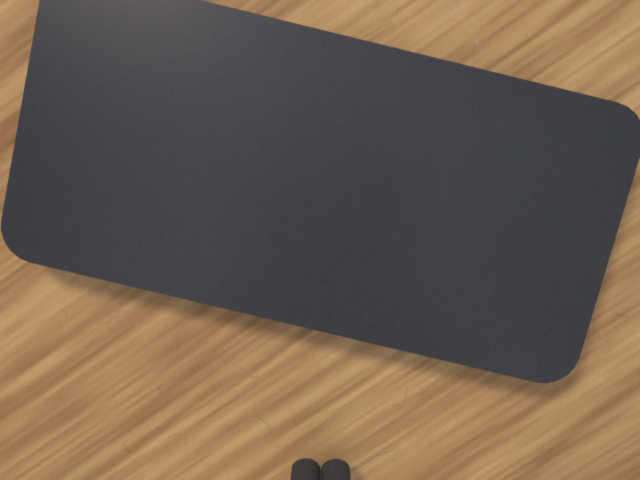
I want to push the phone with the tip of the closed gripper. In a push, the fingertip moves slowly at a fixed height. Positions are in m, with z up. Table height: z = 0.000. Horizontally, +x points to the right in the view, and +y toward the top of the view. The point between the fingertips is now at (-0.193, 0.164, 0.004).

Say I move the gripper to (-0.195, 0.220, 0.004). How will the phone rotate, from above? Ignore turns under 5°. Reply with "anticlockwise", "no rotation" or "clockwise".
no rotation
